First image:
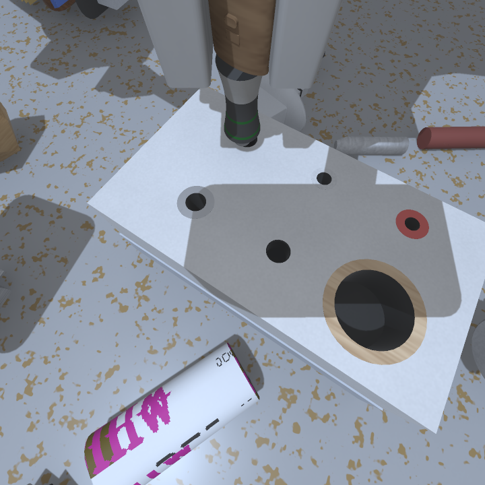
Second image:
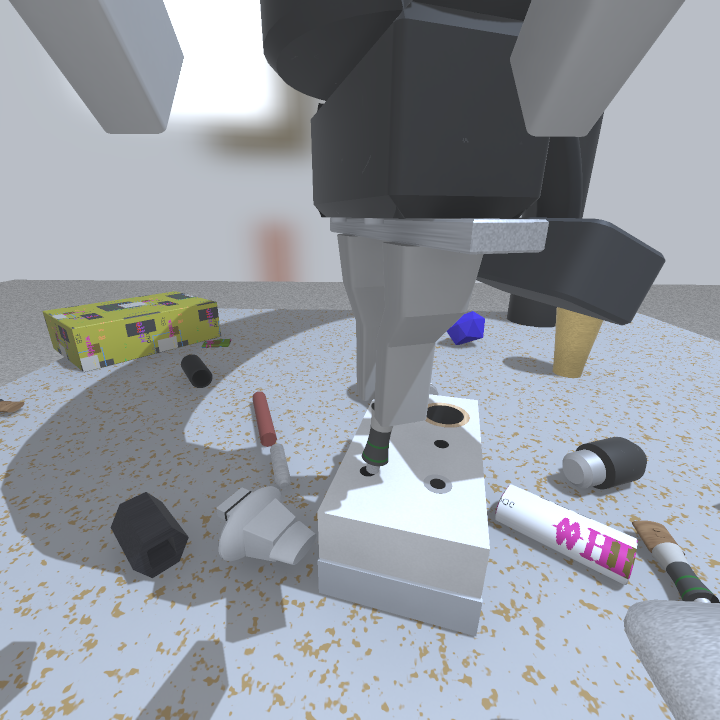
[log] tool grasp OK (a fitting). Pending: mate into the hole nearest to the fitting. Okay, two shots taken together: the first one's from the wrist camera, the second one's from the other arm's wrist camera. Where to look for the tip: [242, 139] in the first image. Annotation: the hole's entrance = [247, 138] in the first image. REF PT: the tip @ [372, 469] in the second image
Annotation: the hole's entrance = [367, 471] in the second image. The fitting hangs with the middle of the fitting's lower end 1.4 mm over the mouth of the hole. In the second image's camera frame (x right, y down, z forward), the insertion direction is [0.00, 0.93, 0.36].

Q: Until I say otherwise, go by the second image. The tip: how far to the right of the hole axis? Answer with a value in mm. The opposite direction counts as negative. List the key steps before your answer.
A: Tip at [372, 469], hole at [367, 471]
Gap along the axis ≈ 1.4 mm
Pushed straight in, it lands at [372, 472]
Its miss has a component of 4.6 px right
Scale that way ≈ 2.53 px/mm
Offset = 4.6 / 2.53 = 1.8 mm
Final answer: 1.8

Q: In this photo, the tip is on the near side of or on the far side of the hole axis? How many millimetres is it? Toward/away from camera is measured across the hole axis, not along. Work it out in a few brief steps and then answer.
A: The second image: tip at [372, 469], hole at [367, 471]
The first image: tip at [242, 139], hole at [247, 138]
Let g be the gap along the axis, d the offset away from the second image's camera, and s the offset to the right in the second image
s ≈ 1.8 mm
In the second image it looks 0.5 mm out along the axis: 0.79 g + 0.62 d = 0.5
In the first image it looks -1.5 mm across the axis (right is positive): 0.95 d - 0.33 s = -1.5
Solving: g = 1.4 mm, d = -1.0 mm
Final answer: 1.0 mm to the near side
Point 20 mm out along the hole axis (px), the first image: [249, 78]
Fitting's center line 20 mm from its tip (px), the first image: [241, 87]
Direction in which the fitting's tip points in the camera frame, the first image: [0.01, 0.21, 0.98]
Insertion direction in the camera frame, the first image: [-0.01, 0.36, 0.93]
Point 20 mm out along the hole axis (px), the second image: [368, 427]
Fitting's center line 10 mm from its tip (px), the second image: [377, 448]
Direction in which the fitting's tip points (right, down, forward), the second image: [-0.15, 0.93, 0.32]
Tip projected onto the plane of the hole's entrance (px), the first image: [242, 142]

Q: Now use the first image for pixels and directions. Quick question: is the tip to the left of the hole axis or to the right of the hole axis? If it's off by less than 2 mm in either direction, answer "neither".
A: neither
